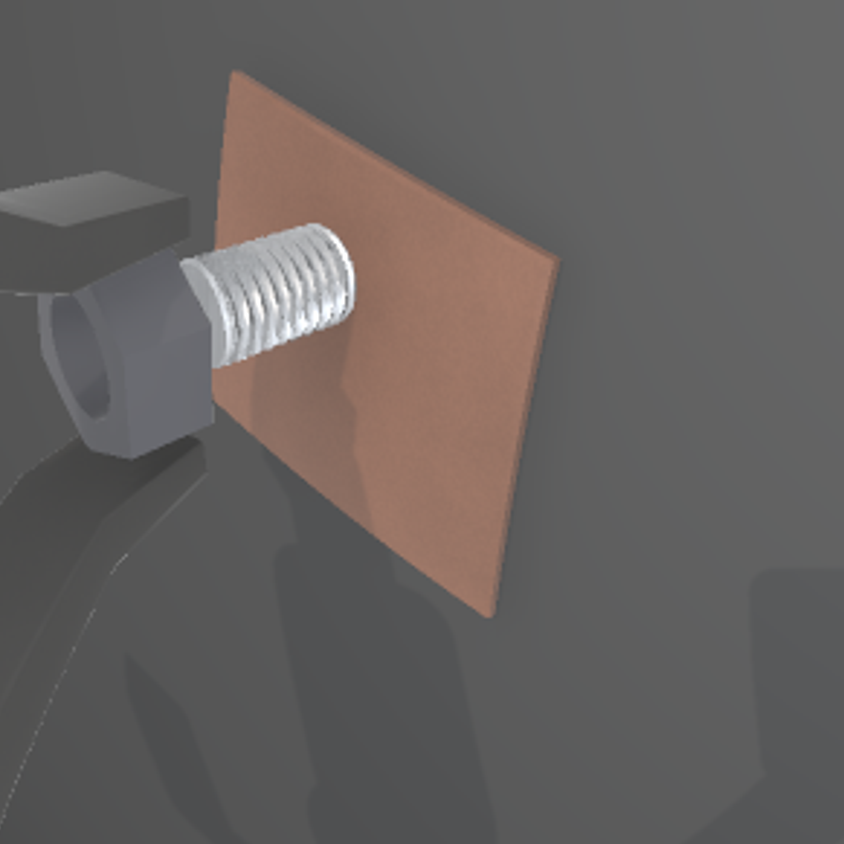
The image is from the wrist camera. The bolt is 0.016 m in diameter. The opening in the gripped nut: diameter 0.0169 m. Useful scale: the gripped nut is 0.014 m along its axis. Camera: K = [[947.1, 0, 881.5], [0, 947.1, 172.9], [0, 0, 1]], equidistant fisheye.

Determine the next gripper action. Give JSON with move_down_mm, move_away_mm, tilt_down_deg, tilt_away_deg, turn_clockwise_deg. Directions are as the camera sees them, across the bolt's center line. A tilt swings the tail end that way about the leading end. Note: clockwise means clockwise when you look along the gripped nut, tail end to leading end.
{"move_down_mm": 0.0, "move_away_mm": 0.2, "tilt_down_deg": 0, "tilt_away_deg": 0, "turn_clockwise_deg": 0}
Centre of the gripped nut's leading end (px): (161, 327)
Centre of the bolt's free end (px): (197, 315)
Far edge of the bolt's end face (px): (176, 322)
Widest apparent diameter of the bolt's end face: 107 px
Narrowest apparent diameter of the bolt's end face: 47 px
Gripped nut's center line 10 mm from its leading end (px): (101, 348)
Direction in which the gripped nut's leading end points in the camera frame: [0.30, -0.16, 0.94]
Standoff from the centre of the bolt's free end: 6.3 mm
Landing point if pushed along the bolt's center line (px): (197, 315)
